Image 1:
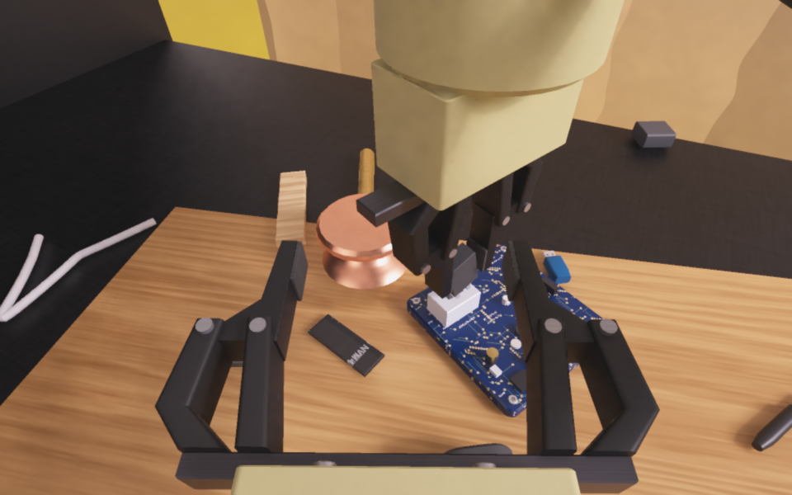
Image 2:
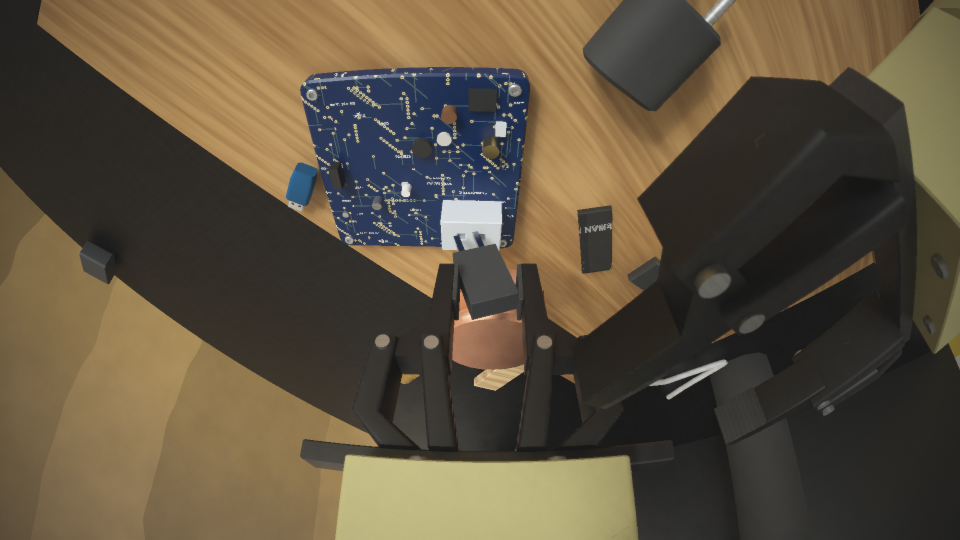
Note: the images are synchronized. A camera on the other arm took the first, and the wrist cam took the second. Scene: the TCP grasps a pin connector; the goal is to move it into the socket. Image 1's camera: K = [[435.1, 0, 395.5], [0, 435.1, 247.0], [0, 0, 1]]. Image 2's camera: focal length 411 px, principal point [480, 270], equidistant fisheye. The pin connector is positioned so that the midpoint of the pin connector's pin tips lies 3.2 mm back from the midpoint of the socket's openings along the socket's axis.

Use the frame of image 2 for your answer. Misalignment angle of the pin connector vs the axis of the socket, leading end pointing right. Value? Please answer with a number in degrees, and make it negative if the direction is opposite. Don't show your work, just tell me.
-17
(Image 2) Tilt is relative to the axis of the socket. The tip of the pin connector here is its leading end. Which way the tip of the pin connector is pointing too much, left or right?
It points too much to the left.
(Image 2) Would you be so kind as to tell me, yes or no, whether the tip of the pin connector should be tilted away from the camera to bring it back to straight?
No
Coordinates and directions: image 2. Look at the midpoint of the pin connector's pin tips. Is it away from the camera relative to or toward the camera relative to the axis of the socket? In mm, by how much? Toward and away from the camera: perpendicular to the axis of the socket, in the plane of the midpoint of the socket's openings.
Toward, 4.1 mm
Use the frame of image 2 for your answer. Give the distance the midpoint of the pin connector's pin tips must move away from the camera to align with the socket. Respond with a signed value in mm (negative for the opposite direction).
4.1
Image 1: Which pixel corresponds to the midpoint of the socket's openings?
[454, 292]
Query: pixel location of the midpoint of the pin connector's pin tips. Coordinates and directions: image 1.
[462, 292]
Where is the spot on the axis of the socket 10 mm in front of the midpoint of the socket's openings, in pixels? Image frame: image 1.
[455, 281]
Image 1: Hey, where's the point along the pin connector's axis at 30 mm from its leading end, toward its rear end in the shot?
[457, 266]
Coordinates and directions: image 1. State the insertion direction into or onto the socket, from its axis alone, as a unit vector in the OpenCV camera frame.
[0.02, 0.72, 0.70]
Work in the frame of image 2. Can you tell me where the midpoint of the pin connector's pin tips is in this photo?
[465, 235]
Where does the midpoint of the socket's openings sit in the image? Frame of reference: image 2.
[471, 237]
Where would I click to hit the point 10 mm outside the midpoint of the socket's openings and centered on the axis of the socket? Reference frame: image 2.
[470, 254]
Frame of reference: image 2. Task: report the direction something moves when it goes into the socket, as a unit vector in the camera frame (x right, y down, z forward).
[0.01, -0.77, 0.64]
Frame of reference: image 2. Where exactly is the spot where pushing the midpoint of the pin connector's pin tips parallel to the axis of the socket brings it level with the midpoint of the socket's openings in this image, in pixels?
[466, 230]
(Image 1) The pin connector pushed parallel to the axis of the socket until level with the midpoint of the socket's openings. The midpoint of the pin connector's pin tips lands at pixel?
[461, 295]
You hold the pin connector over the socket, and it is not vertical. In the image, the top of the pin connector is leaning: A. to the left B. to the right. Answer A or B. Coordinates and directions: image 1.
A
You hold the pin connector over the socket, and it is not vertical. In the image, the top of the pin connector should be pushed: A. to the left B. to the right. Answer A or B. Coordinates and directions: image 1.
B
